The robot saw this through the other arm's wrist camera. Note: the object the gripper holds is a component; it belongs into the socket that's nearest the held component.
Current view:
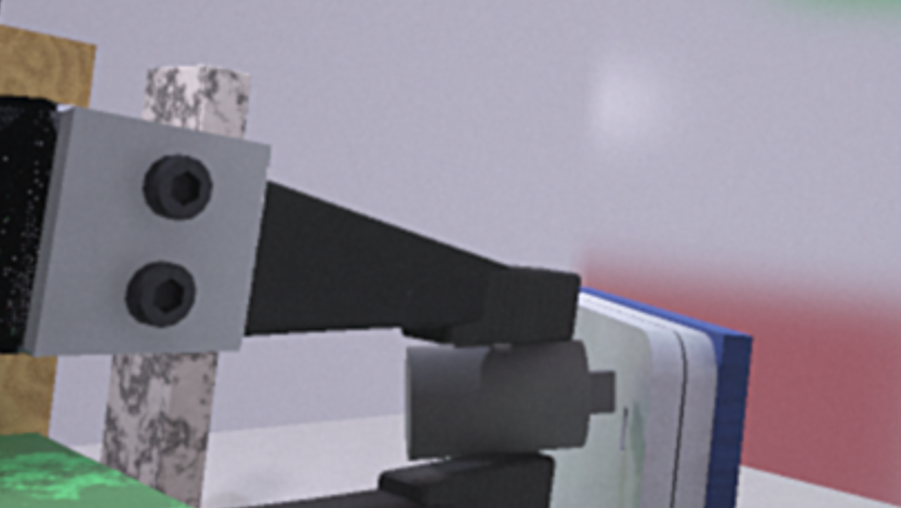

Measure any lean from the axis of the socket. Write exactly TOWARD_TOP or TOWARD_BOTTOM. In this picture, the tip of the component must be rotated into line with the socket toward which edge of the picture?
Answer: TOWARD_BOTTOM
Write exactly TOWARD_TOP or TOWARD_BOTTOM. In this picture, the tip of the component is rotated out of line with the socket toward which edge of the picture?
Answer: TOWARD_TOP
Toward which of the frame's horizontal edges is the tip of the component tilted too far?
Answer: Toward the top edge
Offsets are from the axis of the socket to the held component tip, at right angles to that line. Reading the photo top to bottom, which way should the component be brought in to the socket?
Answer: Toward the bottom
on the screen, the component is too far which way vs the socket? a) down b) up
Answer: b
